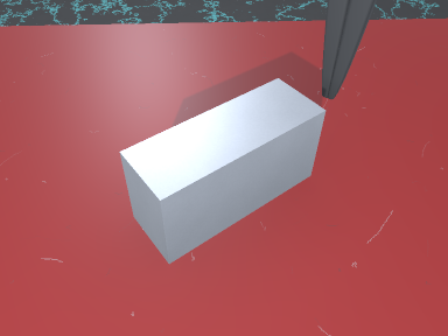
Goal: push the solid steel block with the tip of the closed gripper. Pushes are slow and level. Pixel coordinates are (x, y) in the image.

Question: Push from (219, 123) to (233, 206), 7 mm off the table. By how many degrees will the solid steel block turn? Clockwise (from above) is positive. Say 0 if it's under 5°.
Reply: 32
